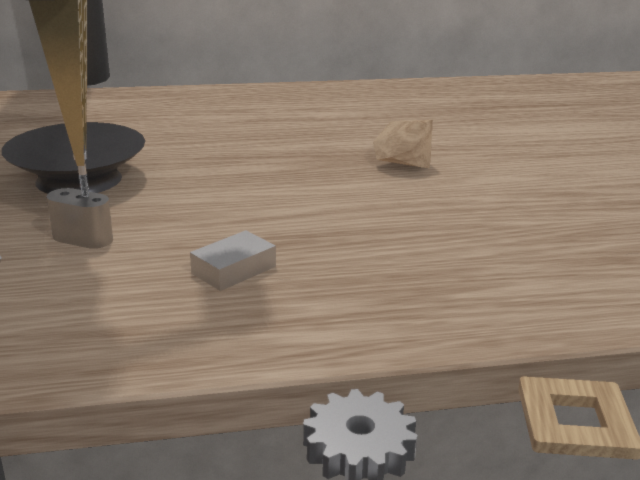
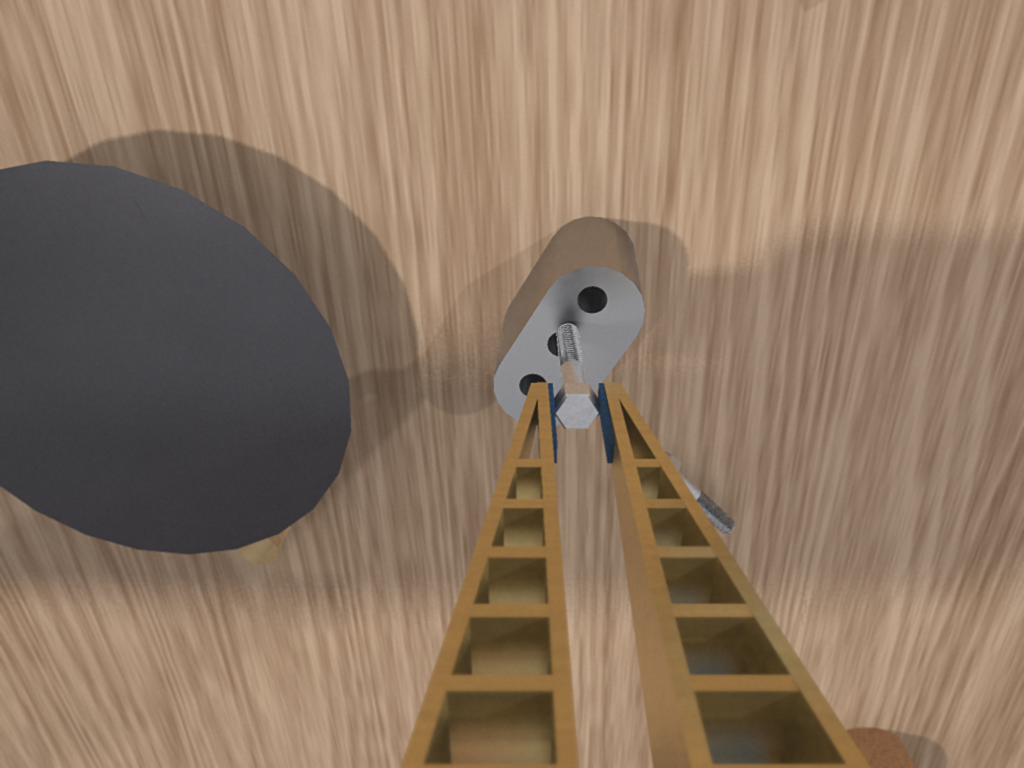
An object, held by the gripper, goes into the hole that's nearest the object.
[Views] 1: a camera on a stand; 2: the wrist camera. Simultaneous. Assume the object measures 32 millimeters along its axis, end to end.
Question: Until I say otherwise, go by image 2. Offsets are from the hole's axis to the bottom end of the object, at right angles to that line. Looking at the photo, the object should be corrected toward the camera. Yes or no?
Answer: No
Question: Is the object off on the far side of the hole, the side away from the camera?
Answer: No
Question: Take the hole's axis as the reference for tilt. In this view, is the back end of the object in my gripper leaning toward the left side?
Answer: No
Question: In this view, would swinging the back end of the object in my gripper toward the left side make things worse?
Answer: No
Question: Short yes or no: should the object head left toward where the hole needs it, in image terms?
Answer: Yes
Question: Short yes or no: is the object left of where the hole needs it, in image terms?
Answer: No
